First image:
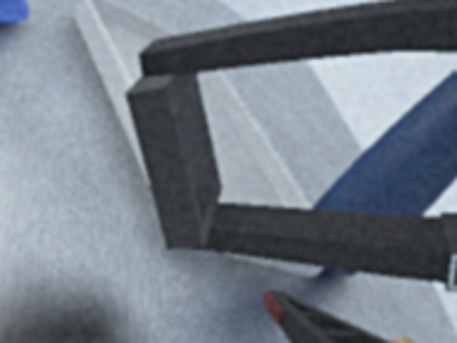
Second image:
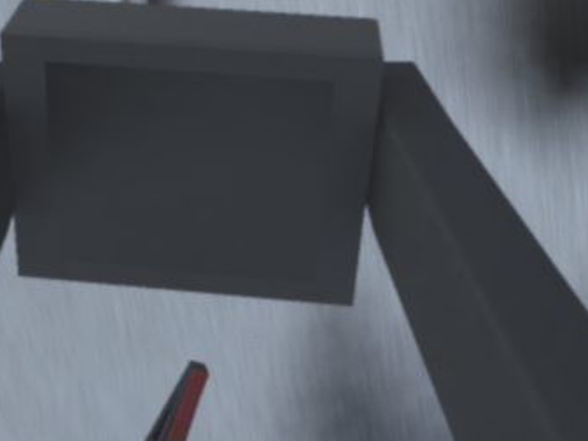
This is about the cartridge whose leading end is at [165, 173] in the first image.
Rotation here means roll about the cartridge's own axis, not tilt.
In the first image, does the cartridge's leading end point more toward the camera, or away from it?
Toward
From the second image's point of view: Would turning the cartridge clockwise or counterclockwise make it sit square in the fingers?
Counterclockwise
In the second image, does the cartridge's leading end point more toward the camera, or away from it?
Away
